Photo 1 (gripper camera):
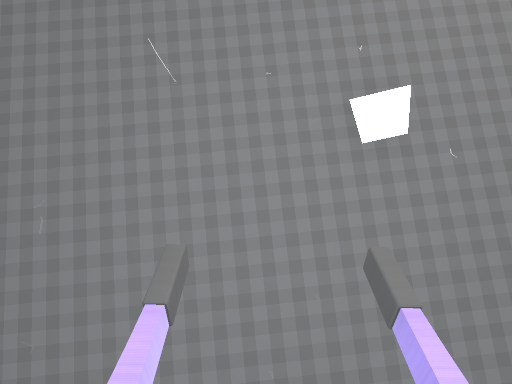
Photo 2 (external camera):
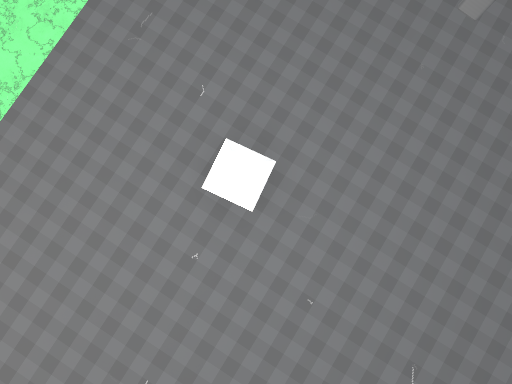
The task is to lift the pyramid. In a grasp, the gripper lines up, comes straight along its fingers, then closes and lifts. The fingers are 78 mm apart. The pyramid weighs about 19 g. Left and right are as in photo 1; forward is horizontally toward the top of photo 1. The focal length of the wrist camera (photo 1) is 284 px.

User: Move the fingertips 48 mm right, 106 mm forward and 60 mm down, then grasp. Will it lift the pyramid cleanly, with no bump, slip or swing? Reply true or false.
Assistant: false

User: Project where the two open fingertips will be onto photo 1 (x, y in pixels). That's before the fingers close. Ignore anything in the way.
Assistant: (281, 97) and (392, 98)

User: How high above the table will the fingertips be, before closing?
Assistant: 24 mm
